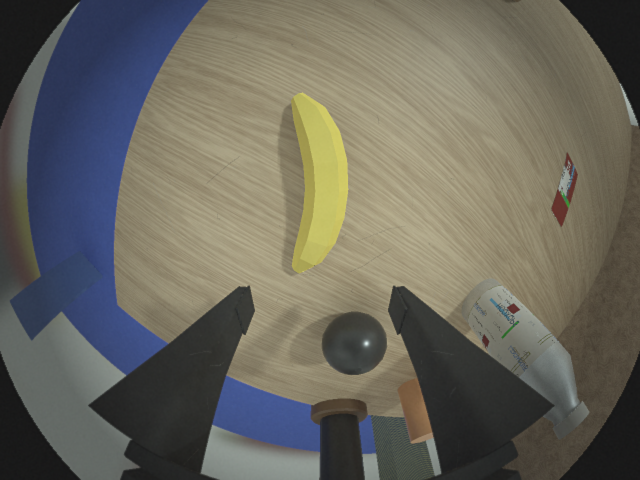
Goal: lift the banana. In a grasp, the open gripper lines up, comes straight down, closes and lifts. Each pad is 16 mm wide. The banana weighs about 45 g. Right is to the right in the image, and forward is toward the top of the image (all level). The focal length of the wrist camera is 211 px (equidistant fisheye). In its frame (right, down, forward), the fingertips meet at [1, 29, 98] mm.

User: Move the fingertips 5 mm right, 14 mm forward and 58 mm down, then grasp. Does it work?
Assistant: Yes.

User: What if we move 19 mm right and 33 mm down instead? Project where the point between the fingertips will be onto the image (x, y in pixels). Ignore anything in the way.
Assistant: [352, 267]

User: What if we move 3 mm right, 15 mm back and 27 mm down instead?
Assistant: [325, 292]
